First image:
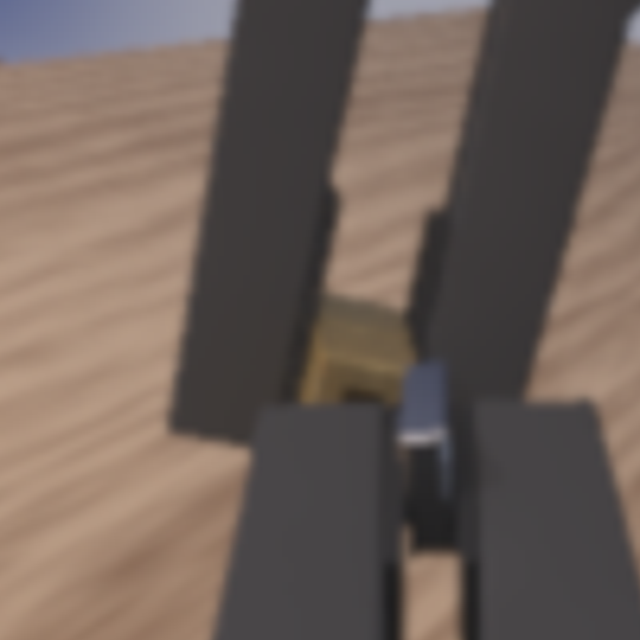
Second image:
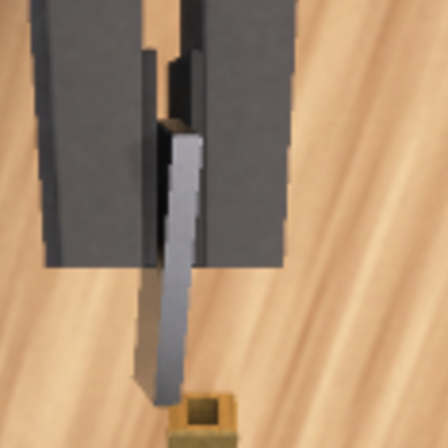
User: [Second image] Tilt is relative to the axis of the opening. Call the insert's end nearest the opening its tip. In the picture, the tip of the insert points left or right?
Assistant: left
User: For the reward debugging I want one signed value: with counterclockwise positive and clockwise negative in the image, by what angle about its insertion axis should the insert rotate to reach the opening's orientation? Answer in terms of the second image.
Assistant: -17.9°
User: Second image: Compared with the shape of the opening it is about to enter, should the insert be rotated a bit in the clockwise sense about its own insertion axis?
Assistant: Yes
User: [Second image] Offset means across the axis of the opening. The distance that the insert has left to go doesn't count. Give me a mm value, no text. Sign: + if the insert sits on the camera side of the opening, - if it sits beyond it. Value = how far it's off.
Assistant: 4
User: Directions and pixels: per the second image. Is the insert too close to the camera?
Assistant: Yes.
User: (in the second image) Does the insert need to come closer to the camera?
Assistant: No.
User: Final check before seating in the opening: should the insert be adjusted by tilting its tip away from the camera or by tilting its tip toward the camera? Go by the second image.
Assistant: It should be adjusted by tilting its tip 1.6° toward the camera.
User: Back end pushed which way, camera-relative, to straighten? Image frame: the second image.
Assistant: Away from the camera.
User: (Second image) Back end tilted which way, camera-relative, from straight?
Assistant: Toward the camera.
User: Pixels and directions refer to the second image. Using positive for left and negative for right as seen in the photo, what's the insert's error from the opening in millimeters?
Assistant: +5 mm
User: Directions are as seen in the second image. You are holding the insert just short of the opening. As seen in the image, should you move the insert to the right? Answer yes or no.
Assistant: Yes
